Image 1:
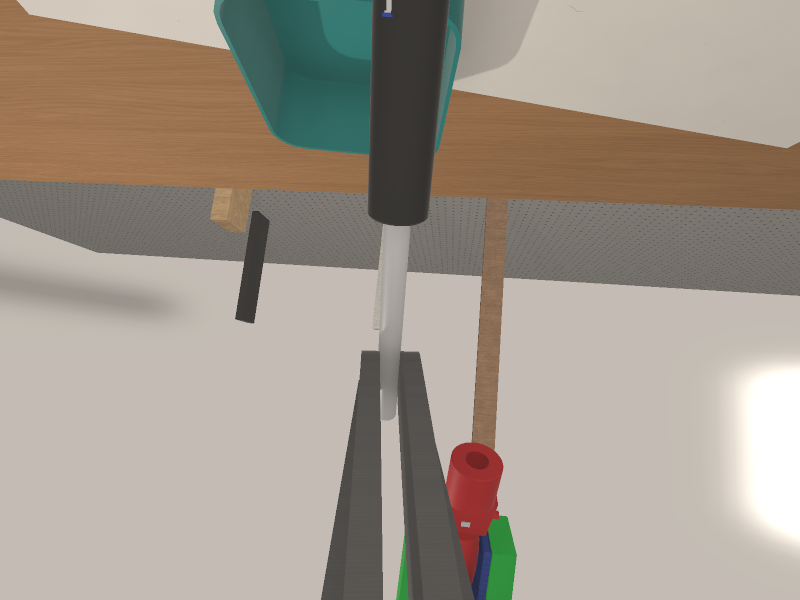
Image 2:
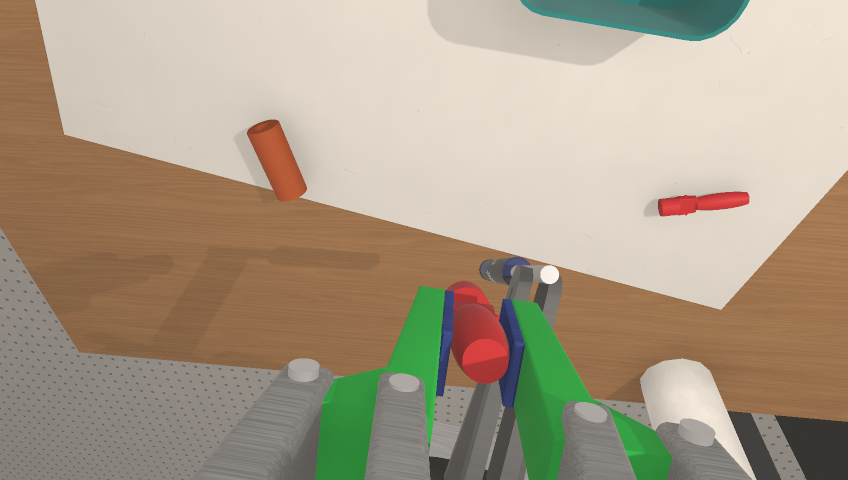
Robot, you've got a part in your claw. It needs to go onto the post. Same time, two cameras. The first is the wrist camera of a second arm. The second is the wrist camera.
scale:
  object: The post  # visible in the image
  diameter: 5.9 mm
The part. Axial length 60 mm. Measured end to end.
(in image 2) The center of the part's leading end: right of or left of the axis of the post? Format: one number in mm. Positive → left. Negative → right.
27.1
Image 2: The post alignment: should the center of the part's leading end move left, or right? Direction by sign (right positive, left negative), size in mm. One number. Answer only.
27.1
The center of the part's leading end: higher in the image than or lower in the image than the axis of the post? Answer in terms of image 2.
lower
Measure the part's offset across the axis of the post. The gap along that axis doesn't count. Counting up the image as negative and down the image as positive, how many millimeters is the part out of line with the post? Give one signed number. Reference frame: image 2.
+8.8 mm
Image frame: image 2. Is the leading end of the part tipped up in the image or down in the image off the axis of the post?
up
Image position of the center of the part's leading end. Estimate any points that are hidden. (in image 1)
x=477, y=460
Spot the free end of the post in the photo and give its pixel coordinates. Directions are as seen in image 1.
x=385, y=413
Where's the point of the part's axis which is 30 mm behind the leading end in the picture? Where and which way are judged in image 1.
x=460, y=537
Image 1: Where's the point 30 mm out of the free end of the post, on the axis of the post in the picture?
x=381, y=479
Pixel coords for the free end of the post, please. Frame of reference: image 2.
x=549, y=274
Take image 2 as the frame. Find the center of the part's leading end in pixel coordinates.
x=463, y=302
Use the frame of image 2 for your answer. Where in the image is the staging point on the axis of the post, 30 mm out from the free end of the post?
x=576, y=276
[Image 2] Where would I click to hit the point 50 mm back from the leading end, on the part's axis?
x=480, y=346
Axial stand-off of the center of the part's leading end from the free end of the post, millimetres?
0.9 mm
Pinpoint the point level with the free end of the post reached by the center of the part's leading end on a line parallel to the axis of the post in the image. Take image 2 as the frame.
x=463, y=302
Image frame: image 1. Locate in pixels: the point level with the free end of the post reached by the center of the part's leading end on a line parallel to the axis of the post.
x=477, y=457
